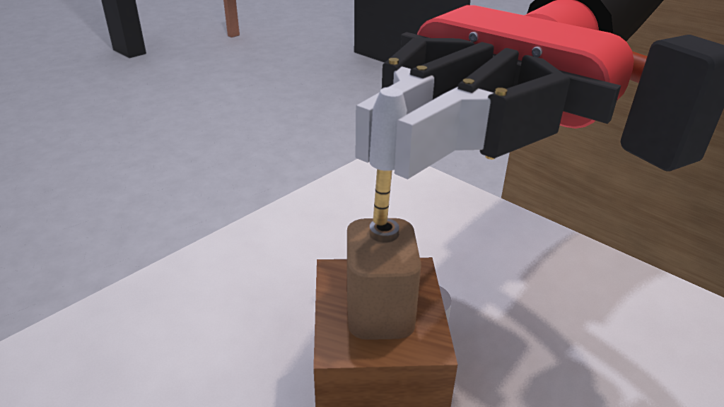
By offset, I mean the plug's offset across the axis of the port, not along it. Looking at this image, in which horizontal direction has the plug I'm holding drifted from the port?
To the left.
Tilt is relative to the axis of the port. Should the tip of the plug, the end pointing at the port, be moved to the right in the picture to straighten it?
Yes
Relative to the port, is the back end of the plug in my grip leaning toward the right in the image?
Yes
